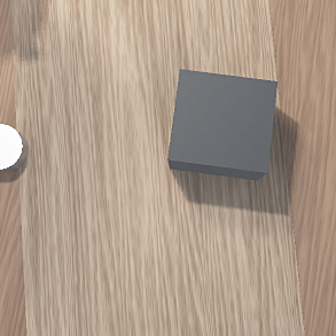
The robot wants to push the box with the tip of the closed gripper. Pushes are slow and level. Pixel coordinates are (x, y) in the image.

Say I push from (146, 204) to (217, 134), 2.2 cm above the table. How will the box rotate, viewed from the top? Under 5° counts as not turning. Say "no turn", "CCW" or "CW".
CW
